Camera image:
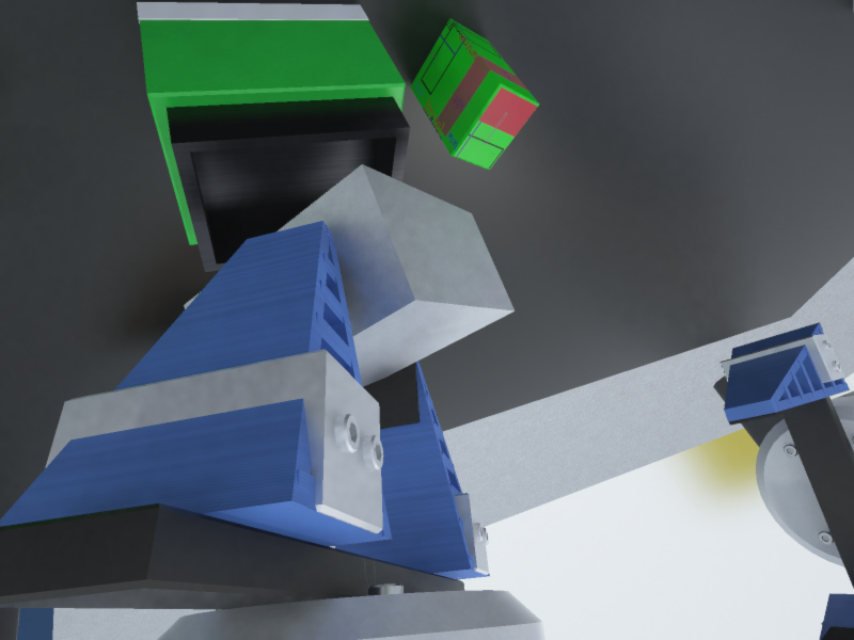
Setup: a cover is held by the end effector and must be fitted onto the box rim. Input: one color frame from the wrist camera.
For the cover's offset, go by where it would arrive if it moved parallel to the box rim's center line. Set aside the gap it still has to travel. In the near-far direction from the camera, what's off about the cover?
It's too far from the camera.

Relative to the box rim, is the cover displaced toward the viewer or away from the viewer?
Away from the viewer

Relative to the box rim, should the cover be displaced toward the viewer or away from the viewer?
Toward the viewer

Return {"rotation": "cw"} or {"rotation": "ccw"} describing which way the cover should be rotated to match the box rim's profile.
{"rotation": "cw"}

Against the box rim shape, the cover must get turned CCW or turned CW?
CW

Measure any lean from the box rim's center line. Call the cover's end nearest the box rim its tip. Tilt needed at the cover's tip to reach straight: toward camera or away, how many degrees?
Away, 18°

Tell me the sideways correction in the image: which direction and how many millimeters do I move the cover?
Left, 3.1 mm

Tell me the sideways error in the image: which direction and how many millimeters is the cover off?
Right, 3.1 mm

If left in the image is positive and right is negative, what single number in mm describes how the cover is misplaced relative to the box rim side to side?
-3.1 mm

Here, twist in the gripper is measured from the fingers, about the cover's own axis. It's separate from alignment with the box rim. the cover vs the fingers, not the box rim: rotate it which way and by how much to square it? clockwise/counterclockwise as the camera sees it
clockwise, 24°

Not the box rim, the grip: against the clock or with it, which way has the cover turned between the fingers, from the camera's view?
against

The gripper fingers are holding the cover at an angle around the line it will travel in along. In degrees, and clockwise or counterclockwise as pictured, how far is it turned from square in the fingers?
24 degrees, counterclockwise
